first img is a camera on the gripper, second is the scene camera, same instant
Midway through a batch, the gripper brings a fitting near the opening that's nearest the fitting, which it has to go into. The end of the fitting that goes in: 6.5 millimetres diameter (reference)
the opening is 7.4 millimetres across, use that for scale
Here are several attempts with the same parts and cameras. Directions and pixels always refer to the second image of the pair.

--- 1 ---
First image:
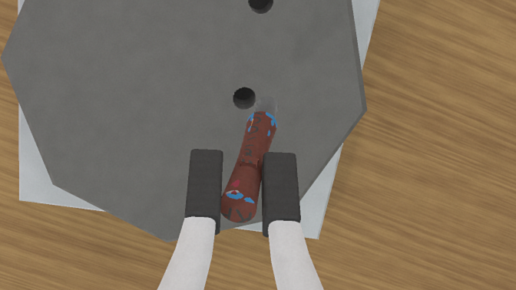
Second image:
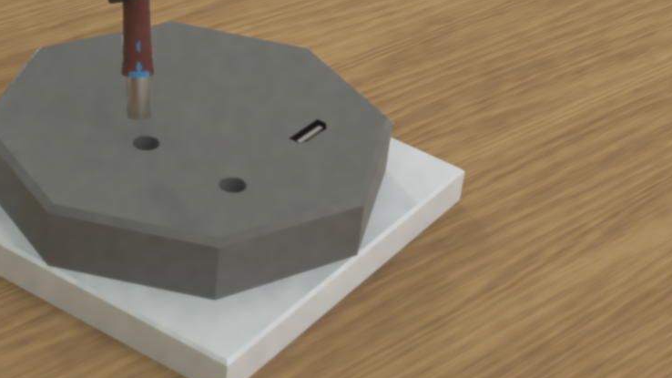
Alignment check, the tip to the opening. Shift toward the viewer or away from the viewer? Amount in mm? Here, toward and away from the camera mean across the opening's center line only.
Away, 6.1 mm
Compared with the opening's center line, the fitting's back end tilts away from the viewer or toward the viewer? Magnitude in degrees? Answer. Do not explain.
Away, 16°
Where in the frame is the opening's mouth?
(145, 142)
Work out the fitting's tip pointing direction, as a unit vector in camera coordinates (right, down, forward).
[-0.04, 0.95, 0.32]

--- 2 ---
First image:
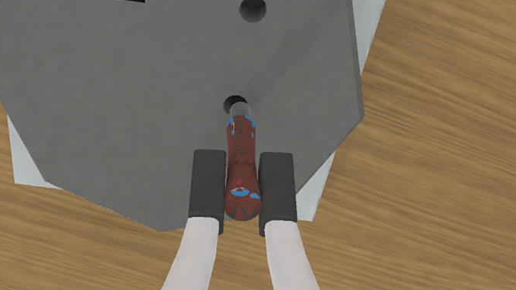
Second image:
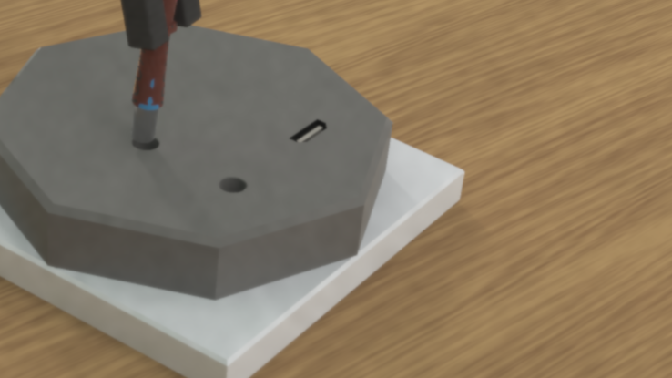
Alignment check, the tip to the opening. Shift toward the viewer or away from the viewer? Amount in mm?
Away, 1.2 mm
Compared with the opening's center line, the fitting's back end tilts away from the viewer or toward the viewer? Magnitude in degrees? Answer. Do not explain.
Toward, 3°
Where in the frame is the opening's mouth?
(145, 142)
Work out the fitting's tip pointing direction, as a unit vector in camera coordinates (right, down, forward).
[-0.23, 0.78, 0.58]

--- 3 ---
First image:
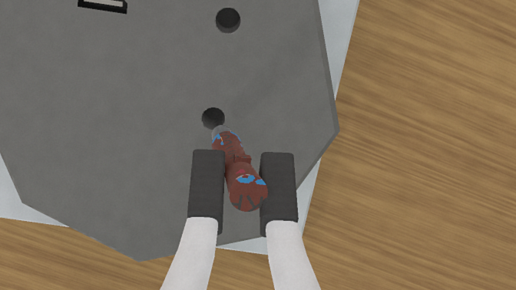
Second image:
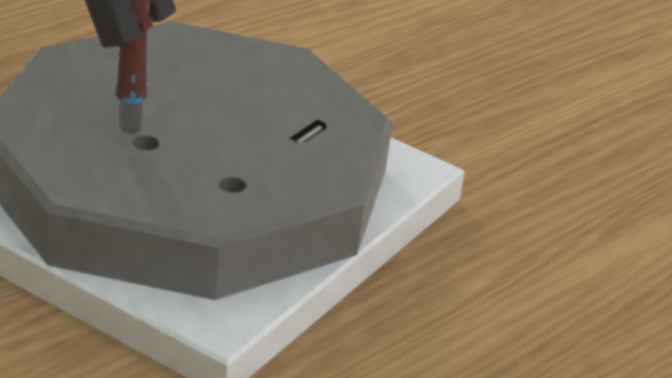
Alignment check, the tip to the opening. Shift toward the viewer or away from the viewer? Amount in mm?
Away, 0.6 mm
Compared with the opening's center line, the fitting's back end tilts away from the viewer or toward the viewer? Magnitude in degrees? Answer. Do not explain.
Toward, 9°
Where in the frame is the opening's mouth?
(145, 142)
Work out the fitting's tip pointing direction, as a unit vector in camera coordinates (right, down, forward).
[-0.17, 0.72, 0.67]
